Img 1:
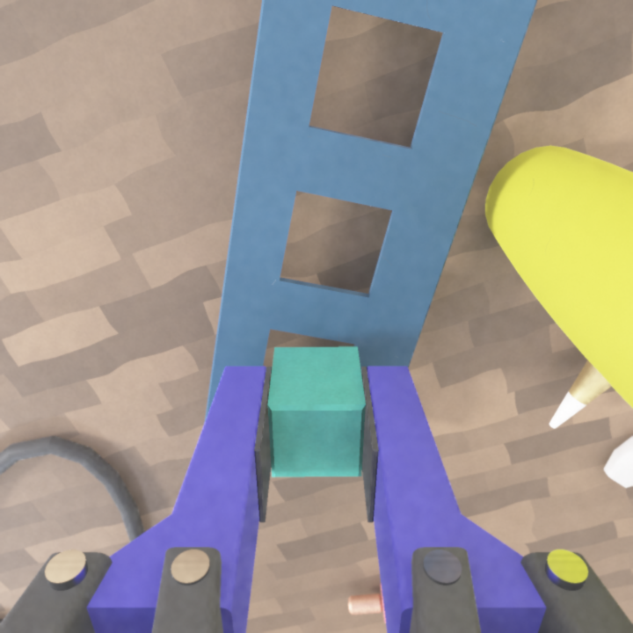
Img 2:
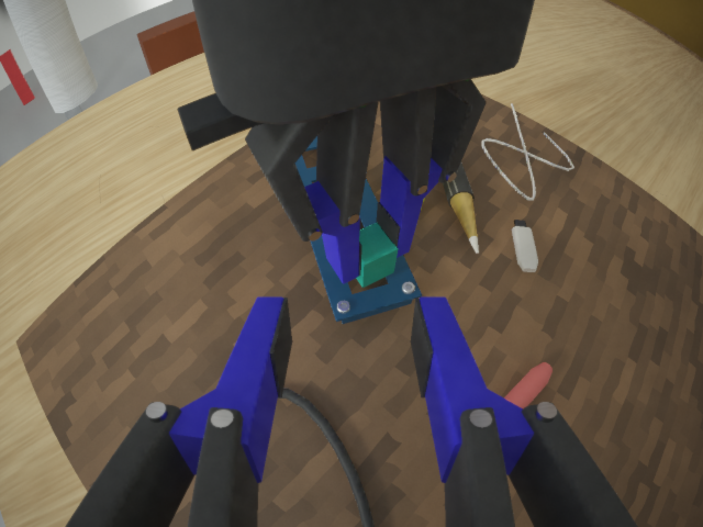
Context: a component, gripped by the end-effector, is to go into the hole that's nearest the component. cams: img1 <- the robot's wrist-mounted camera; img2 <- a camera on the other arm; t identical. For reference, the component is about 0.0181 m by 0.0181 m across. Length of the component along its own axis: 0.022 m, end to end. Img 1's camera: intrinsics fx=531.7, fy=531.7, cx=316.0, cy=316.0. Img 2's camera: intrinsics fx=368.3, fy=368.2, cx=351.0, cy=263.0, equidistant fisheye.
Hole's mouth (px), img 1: (304, 372)
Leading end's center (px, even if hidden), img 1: (316, 379)
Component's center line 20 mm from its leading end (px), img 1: (316, 438)
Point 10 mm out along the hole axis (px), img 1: (303, 398)
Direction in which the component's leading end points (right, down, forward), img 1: [-0.01, -0.48, 0.88]
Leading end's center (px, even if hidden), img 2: (369, 267)
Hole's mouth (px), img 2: (364, 272)
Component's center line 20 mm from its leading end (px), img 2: (370, 244)
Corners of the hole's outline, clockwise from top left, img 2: (340, 262), (376, 252), (389, 283), (352, 294)
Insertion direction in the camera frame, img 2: [0.00, 0.54, 0.84]
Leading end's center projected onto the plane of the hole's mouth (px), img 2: (368, 270)
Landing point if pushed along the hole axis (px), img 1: (316, 371)

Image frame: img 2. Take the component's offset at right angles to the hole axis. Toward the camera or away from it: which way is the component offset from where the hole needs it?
Away

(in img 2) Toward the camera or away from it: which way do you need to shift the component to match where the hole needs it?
Toward

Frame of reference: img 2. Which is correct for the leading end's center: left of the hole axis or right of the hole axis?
Right

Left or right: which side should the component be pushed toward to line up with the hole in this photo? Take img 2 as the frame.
left

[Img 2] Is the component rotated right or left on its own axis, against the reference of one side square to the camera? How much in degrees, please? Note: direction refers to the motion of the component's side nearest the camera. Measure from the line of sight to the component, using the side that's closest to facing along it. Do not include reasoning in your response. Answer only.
Right, 34.7°

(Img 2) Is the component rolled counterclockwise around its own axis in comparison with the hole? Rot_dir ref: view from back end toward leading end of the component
Yes

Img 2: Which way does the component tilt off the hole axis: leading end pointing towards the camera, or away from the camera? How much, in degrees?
Towards, 0.6°
